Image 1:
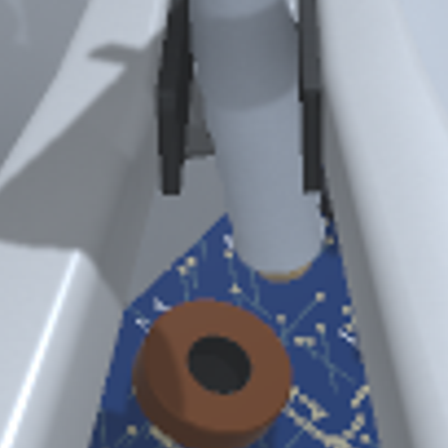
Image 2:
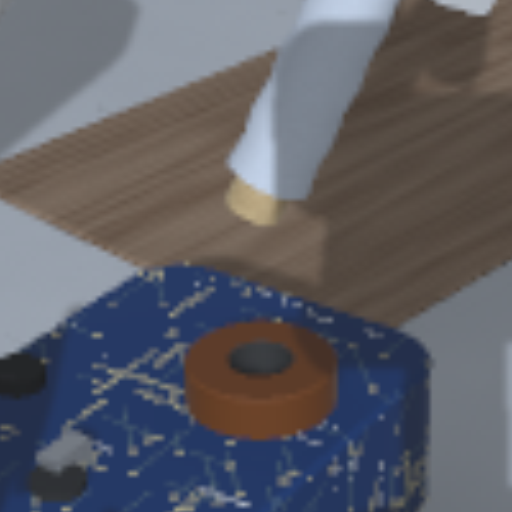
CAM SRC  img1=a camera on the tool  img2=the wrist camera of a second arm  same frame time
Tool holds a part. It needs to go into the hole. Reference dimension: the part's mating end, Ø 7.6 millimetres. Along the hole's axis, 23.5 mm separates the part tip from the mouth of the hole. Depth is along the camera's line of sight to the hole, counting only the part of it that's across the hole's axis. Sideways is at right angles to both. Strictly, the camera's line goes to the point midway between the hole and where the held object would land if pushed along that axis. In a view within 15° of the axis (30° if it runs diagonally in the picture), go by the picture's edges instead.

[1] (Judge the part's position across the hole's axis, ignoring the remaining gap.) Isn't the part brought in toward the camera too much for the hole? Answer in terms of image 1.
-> No

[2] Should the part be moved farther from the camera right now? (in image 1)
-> No

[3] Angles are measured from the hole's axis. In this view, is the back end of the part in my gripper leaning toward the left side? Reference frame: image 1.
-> Yes

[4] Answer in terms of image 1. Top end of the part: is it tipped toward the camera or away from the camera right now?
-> toward

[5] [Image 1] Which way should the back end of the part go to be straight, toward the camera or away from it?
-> Away from the camera, by 13.0°.
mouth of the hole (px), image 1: [219, 364]
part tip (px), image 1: [282, 256]
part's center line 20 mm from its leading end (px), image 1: [265, 160]
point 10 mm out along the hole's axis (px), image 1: [243, 328]
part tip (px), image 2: [252, 210]
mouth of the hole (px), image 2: [260, 358]
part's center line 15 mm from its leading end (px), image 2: [300, 108]
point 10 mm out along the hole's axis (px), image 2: [259, 293]
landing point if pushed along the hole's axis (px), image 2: [256, 368]
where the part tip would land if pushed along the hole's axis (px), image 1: [224, 348]

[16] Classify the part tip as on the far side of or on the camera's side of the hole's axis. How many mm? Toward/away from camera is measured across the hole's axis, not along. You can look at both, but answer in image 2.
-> 2.6 mm to the camera's side

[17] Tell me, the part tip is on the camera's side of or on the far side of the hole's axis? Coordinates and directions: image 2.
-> camera's side
